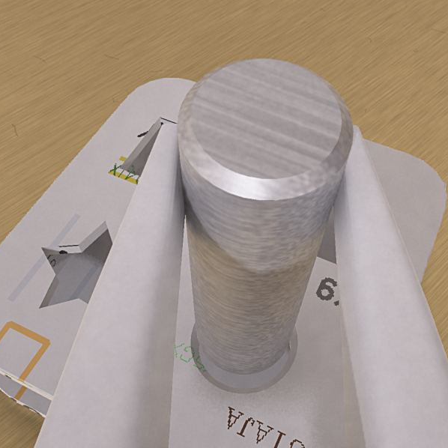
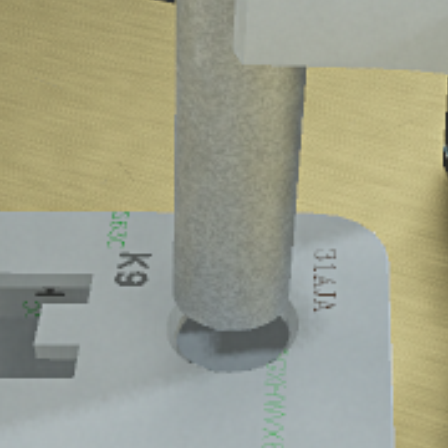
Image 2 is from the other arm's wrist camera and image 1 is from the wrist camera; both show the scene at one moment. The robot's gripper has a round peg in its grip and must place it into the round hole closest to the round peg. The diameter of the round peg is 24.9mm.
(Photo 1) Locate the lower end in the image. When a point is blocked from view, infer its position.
(243, 327)

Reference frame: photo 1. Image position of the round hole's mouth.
(244, 339)

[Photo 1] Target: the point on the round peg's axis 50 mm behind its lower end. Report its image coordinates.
(252, 244)

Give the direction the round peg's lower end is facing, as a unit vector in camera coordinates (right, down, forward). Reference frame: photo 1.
[-0.05, 0.55, 0.83]

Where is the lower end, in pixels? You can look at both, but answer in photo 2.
(231, 300)

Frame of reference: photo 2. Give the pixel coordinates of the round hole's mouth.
(232, 325)

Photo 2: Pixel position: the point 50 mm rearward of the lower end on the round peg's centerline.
(239, 97)

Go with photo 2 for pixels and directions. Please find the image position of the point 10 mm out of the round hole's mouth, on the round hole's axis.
(230, 291)

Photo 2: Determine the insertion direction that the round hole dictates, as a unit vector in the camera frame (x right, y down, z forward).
[-0.01, 0.70, 0.71]

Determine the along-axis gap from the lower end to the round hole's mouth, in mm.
7 mm

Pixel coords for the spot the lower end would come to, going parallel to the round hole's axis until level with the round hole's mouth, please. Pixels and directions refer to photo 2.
(232, 325)

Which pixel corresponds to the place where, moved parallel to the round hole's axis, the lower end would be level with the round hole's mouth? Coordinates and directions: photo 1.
(244, 339)

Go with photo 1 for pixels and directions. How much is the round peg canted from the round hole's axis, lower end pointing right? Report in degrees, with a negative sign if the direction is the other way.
-2

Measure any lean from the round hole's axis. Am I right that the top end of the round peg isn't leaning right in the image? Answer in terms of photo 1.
No

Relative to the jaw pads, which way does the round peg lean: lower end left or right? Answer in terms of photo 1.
left

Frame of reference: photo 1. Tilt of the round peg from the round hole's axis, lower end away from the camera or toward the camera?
away

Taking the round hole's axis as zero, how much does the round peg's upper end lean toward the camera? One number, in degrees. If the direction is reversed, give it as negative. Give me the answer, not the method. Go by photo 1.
6
